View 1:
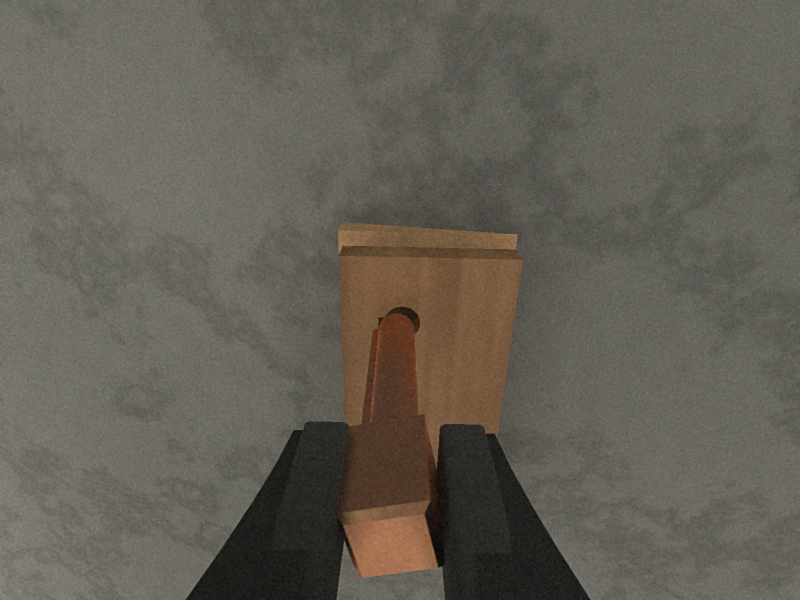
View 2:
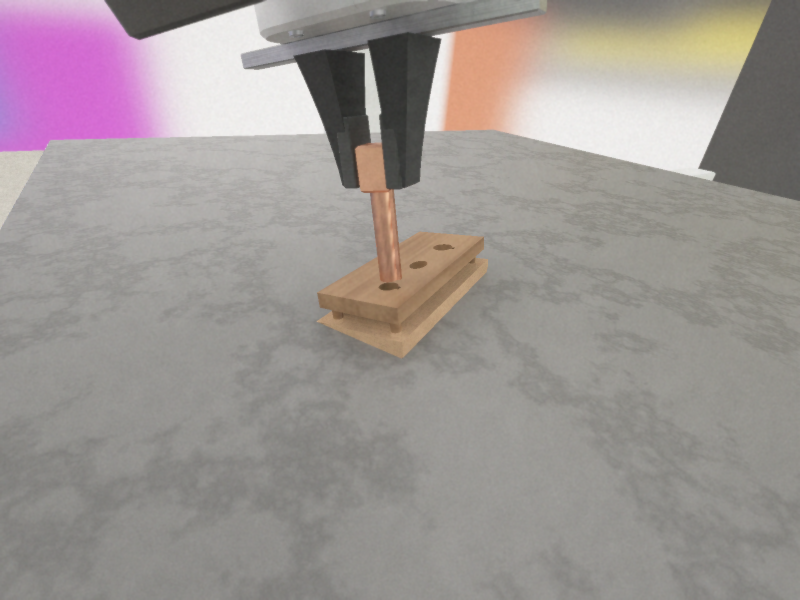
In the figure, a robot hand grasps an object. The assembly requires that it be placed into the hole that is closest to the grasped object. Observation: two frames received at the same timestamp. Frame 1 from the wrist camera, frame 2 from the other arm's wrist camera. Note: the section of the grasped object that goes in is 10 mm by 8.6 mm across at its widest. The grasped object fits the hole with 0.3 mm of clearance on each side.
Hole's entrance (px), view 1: (401, 323)
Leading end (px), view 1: (396, 329)
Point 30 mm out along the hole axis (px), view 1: (402, 395)
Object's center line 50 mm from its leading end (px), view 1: (393, 497)
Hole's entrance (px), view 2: (388, 286)
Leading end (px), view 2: (389, 278)
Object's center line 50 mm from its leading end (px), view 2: (377, 164)
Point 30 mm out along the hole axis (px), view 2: (381, 222)
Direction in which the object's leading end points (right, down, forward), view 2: [0.09, 0.90, 0.43]
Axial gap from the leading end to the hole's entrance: 4.4 mm
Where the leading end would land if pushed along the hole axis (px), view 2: (390, 287)
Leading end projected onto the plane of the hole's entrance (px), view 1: (396, 321)
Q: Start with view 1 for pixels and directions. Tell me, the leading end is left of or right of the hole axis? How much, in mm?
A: Left, 1.3 mm
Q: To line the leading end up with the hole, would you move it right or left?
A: Right
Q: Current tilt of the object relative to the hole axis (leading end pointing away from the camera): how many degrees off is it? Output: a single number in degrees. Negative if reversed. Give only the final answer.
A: 0
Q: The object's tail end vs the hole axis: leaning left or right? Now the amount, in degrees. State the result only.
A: 0 degrees
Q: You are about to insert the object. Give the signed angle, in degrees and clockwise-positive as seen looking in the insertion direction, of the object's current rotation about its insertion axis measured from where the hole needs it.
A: -13°
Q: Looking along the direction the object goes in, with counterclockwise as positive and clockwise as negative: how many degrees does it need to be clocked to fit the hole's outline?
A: -13°
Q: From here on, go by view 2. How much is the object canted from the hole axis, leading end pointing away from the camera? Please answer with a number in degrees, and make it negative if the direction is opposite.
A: 0
